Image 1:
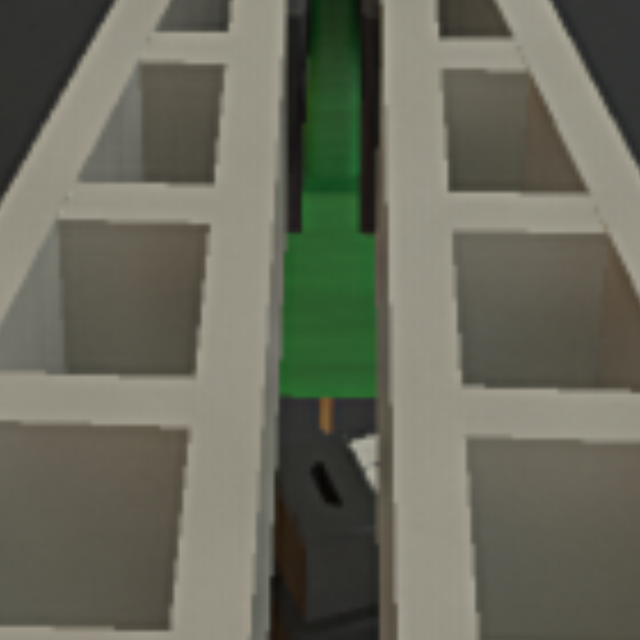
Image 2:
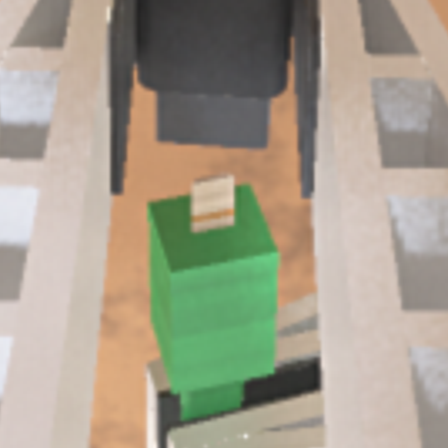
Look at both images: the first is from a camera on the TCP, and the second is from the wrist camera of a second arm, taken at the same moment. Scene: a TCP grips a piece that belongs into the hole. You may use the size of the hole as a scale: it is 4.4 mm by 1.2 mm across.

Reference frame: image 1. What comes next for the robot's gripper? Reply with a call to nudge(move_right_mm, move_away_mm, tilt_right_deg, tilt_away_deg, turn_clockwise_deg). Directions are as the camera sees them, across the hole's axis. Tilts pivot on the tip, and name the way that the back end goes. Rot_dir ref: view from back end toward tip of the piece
nudge(0.1, -0.1, 0, 0, -20)
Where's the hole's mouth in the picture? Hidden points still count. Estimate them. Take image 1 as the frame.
(325, 484)
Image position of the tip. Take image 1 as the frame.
(325, 413)
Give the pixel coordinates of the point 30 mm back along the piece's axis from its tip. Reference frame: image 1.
(333, 37)
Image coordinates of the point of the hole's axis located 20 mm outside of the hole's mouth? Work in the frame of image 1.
(328, 252)
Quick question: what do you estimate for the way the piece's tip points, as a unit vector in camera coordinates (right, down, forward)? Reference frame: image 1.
[0.01, 0.88, 0.47]
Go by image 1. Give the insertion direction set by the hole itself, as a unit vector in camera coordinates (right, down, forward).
[0.01, 0.88, 0.47]
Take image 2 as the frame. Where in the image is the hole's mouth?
(214, 124)
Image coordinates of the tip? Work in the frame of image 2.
(212, 178)
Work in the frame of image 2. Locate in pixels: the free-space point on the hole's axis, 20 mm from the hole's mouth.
(213, 285)
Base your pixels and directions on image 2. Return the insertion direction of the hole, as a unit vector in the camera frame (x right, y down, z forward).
[-0.01, -0.83, -0.56]
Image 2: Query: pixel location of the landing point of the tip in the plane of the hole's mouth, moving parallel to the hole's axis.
(212, 124)
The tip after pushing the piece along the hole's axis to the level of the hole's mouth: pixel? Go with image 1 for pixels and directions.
(324, 483)
